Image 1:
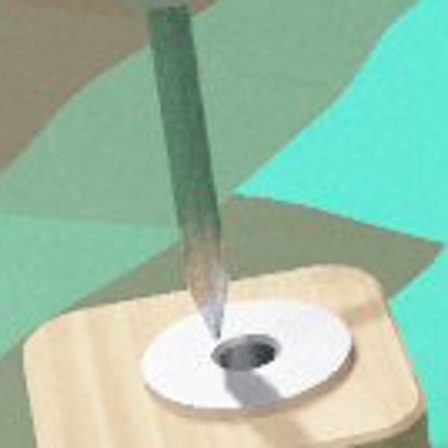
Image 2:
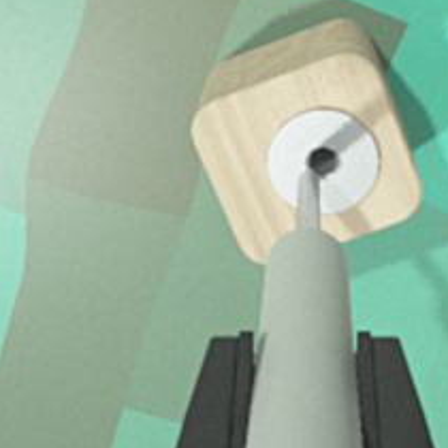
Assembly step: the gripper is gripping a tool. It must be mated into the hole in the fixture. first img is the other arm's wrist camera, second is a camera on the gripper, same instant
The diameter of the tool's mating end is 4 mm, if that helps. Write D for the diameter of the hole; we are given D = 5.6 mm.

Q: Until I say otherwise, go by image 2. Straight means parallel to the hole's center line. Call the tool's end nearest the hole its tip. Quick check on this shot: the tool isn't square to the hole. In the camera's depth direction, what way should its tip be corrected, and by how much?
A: Toward the camera, 2°
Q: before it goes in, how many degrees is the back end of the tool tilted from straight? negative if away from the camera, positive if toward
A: +2°
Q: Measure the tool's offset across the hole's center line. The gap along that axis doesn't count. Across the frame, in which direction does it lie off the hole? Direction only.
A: left
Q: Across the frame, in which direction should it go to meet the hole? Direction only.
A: right
